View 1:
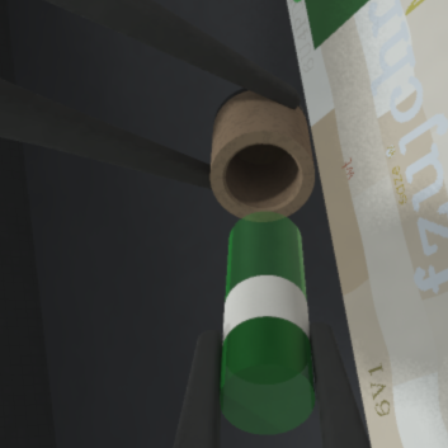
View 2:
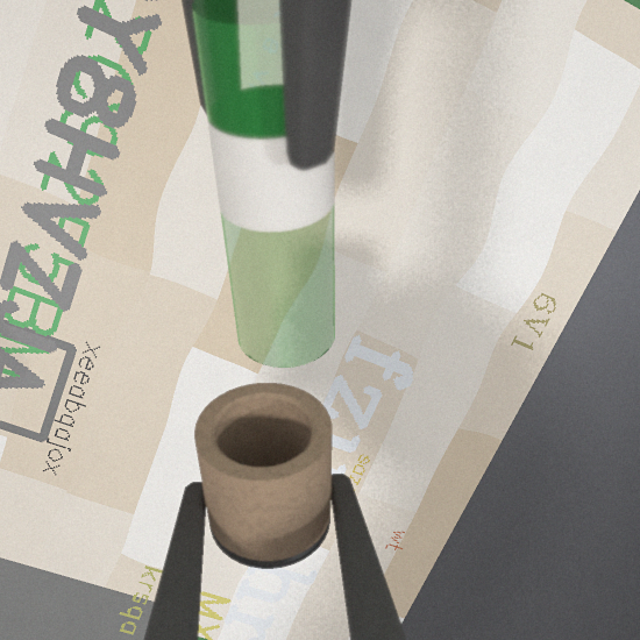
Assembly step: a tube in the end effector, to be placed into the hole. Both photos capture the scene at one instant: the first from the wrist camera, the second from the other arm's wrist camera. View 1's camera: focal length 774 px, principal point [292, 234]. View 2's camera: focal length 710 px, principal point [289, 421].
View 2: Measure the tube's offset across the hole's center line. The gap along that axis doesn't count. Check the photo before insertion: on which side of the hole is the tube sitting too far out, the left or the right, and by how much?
The right, 6.1 mm
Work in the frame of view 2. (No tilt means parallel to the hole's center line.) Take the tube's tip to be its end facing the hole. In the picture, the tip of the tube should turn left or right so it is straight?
left
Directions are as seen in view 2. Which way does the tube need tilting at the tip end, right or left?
Left
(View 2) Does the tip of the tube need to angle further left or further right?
Further left
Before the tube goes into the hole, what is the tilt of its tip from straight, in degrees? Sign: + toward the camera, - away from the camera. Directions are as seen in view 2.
-2°
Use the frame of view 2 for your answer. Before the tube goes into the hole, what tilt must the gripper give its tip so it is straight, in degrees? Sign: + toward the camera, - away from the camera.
+2°
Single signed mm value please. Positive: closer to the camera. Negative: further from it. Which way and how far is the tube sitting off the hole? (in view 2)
-3.5
